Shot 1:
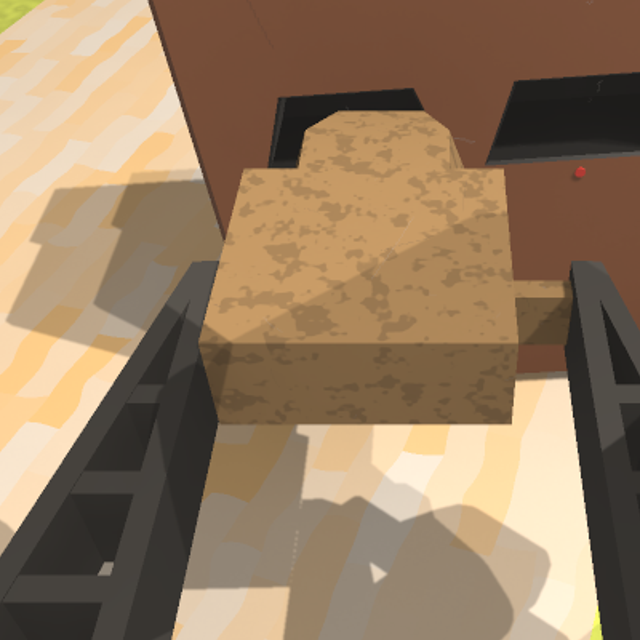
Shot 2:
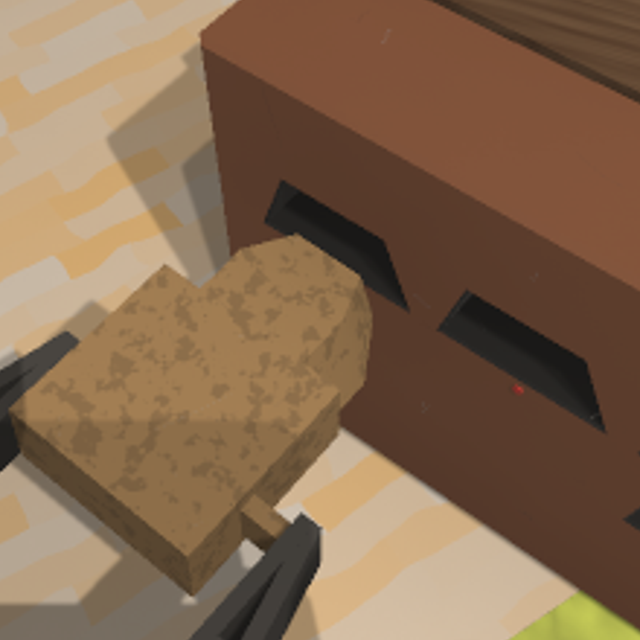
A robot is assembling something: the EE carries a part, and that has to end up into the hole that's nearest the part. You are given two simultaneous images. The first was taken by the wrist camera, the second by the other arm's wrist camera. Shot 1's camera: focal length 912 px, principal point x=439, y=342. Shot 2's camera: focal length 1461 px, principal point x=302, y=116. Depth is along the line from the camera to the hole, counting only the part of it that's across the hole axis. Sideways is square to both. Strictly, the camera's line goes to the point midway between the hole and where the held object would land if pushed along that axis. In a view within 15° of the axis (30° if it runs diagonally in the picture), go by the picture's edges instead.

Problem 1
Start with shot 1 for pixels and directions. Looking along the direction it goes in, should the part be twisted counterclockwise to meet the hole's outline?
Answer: Yes.
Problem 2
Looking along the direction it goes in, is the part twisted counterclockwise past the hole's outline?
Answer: No.
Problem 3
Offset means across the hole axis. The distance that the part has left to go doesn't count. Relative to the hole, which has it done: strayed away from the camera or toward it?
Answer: toward
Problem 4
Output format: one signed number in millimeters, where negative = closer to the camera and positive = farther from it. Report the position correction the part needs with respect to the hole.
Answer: 7
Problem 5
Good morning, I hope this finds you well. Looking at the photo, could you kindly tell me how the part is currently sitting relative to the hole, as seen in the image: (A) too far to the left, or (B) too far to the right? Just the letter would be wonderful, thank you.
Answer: B
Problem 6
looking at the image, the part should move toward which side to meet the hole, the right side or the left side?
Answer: the left side
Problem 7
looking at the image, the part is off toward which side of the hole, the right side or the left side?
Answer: the right side
